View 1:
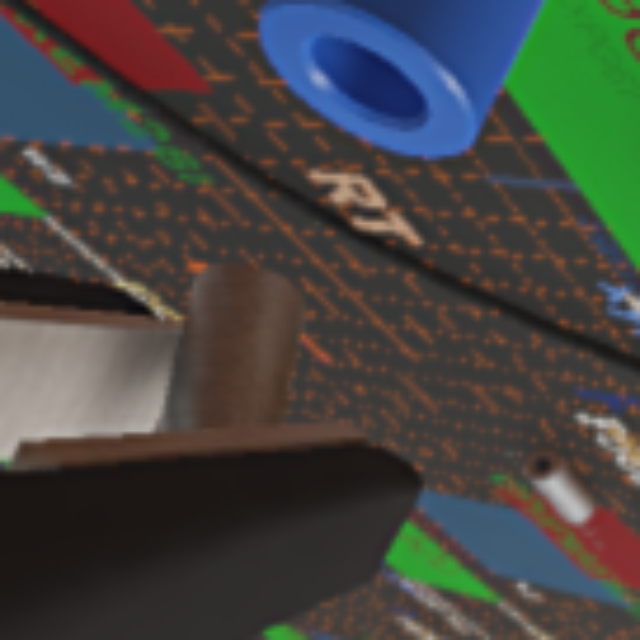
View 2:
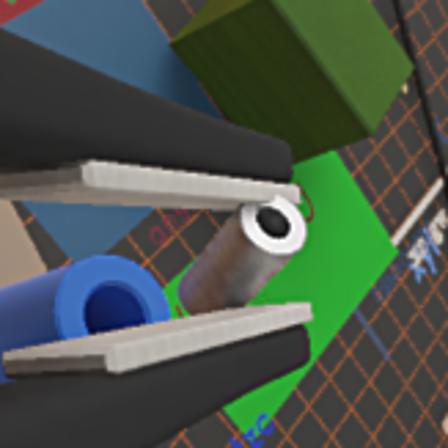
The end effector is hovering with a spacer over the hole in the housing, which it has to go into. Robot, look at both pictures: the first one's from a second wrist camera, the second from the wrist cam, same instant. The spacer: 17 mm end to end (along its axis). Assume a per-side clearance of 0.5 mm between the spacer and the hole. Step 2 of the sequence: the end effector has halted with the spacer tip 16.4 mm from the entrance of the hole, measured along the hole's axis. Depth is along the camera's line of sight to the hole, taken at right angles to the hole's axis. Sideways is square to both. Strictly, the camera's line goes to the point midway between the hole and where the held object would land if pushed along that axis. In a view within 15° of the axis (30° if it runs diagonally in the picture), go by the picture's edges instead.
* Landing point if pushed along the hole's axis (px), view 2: (122, 319)
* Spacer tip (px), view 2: (209, 296)
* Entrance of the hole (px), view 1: (365, 84)
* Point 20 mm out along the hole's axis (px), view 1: (226, 345)
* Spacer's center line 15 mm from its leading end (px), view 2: (265, 231)
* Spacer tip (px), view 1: (250, 297)
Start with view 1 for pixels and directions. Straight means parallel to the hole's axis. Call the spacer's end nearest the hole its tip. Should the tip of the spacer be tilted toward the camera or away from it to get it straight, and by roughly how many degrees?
Toward the camera, 17°
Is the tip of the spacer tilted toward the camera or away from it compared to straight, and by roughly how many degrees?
Away from the camera, 17°
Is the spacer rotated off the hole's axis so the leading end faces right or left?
Left
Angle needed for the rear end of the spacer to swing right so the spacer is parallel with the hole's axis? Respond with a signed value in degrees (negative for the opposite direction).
-12
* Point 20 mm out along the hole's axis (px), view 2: (225, 288)
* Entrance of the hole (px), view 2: (118, 318)
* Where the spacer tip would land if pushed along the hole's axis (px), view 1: (362, 87)
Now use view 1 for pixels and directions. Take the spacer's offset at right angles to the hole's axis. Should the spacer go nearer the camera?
Yes
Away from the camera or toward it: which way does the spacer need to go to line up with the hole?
toward
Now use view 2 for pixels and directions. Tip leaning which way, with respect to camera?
Away from the camera.
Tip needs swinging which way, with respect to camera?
Toward the camera.
